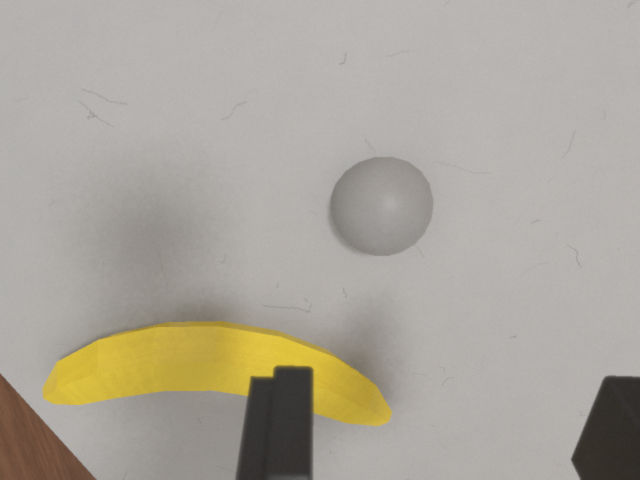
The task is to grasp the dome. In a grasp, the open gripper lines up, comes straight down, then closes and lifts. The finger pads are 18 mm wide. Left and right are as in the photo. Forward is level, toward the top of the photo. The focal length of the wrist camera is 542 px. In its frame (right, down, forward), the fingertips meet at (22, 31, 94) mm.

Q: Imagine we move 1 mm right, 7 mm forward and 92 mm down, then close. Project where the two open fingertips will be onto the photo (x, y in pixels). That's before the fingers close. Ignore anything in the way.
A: (316, 170) and (467, 176)

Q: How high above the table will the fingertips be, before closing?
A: 14 mm

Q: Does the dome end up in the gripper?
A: No.

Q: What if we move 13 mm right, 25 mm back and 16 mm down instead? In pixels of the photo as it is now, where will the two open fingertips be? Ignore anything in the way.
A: (369, 435) and (582, 440)

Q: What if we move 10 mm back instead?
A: (311, 450) and (572, 457)

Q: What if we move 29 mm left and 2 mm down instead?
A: (149, 403) and (420, 410)

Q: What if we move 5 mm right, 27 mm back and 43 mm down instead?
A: (333, 359) and (511, 365)

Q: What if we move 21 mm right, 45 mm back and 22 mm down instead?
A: (399, 475) and (589, 479)
